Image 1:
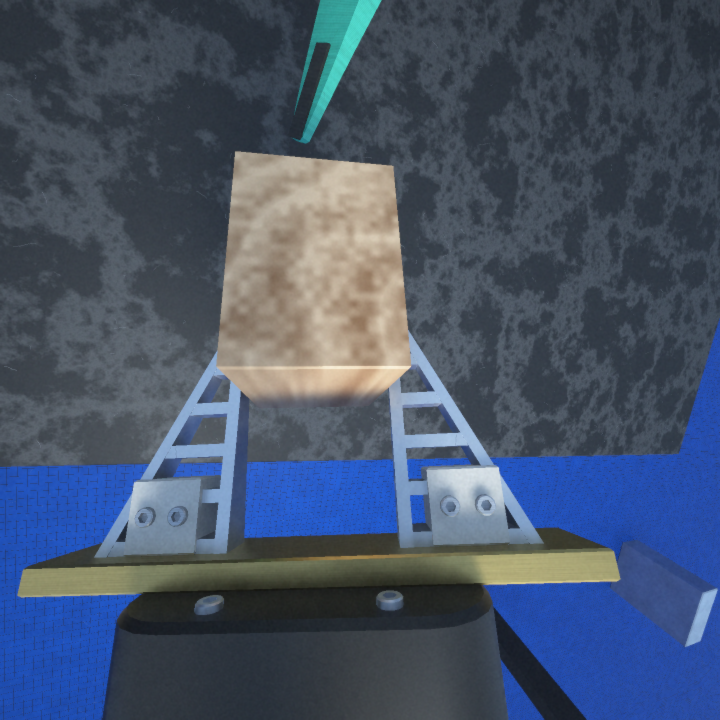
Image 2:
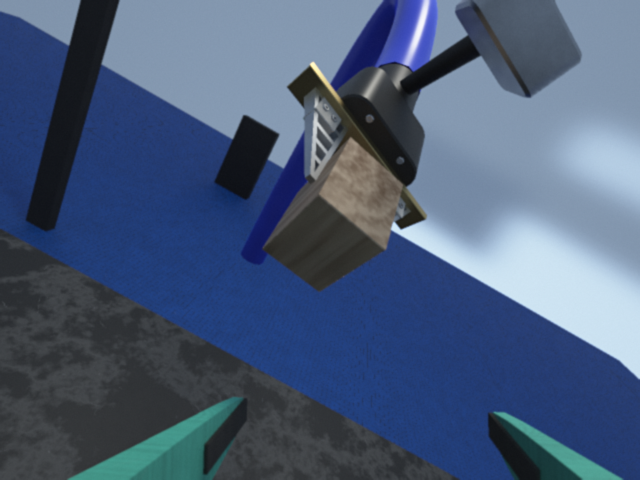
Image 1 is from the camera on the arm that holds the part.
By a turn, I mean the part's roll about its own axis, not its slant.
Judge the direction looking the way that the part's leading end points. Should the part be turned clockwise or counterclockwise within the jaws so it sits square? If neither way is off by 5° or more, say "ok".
counterclockwise

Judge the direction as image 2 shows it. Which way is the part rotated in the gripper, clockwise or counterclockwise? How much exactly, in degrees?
counterclockwise, 11.3°

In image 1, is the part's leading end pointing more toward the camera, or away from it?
away

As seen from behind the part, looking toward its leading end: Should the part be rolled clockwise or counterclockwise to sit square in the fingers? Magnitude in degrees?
counterclockwise, 11.3°

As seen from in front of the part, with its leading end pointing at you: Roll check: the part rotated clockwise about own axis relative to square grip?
no
